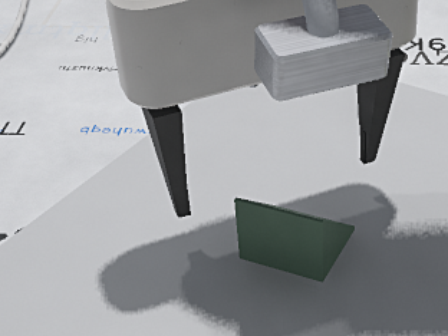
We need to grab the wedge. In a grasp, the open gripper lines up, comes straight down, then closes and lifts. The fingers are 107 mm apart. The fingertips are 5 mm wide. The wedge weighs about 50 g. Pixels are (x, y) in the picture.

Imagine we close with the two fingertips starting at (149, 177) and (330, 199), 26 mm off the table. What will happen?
The fingers miss it, and close on air.
